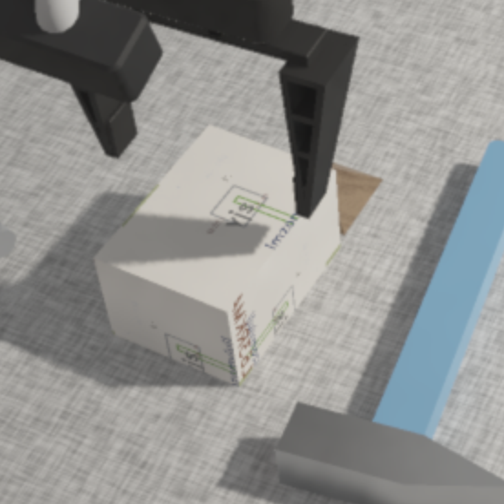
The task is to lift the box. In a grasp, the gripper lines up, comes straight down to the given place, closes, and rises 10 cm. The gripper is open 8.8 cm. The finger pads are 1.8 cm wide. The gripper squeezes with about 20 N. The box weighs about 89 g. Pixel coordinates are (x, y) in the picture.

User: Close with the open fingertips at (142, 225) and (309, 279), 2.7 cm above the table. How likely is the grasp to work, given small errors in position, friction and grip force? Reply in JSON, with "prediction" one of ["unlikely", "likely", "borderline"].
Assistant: {"prediction": "likely"}
